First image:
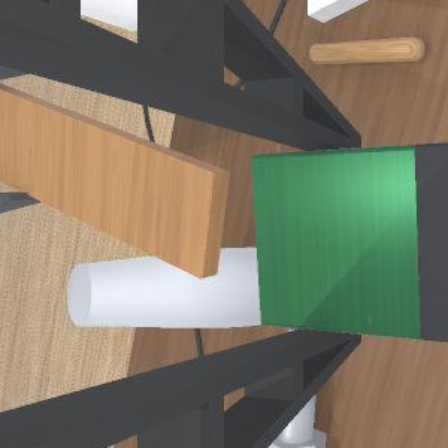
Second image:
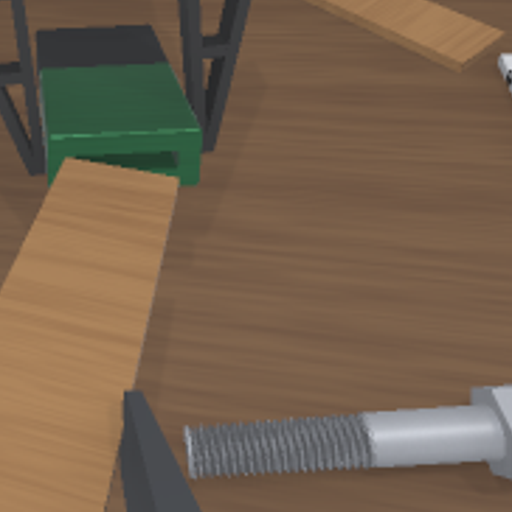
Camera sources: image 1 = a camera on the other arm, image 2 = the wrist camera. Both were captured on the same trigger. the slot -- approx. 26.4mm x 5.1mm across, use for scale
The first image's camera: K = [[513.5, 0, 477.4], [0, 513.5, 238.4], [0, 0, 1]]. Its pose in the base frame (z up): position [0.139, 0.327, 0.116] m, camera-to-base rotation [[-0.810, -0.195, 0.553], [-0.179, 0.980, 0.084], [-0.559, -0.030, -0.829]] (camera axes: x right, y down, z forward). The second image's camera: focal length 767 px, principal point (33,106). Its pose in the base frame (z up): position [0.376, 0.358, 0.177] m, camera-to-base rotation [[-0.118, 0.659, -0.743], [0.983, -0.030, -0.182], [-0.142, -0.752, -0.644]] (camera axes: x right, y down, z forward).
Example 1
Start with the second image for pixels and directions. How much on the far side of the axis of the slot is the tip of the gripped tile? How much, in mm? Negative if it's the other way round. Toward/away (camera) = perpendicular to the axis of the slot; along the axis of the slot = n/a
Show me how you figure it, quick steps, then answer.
The second image: tip at (120,175), slot at (124,162)
The first image: tip at (216,226), slot at (281,238)
Let g be the gap along the axis, d the offset away from the second image's camera, and s the offset to the right in the second image
s ≈ -1.7 mm
In the second image it looks 2.6 mm out along the axis: 0.54 g + 0.84 d + 0.01 s = 2.6
In the first image it looks 14.3 mm out along the axis: 0.74 g - 0.66 d + 0.09 s = 14.3
Solving: g = 14.2 mm, d = -6.0 mm
Answer: -6.0

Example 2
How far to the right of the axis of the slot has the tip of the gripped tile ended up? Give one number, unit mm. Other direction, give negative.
-1.7

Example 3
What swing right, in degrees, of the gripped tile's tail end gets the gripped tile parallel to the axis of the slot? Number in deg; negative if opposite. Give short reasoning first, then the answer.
Tip at (120,175)
50 mm back along its center line: (66,328)
If it were straight, that would be at (161,334)
The difference has a component of 90.6 px left
At about 5.89 px/mm, that's 90.6 / 5.89 = 15.4 mm
Its tail end leans asin(15.4 / 50) = 18° that way, so its tip points right
Answer: 18

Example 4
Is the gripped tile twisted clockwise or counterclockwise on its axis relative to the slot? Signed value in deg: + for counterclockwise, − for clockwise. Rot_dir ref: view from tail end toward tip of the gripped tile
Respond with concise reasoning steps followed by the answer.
Across its tip, its midline runs from (65,165) to (178,186)
Matched to the slot, that would run from (65,168) to (178,182)
So it's rolled about 4° clockwise
Answer: -4

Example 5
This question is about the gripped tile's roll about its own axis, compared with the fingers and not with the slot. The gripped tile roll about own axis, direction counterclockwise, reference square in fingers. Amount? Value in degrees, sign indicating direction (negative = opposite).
0

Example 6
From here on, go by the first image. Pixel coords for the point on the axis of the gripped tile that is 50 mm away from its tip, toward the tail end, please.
(76,165)

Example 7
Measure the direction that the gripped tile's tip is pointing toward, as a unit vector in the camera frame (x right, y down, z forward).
[0.89, 0.33, -0.31]

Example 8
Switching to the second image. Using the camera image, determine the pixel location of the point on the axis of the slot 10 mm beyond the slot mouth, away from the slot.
(130,184)

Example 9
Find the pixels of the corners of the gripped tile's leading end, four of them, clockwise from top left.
(65,156), (179,177), (176,194), (64,173)

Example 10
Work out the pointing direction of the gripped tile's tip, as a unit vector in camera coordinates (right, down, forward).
[0.28, -0.45, 0.85]

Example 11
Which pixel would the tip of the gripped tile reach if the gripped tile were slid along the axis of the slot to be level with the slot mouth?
(112,144)

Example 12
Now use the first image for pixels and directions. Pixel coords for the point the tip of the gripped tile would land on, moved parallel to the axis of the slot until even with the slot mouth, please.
(263,226)
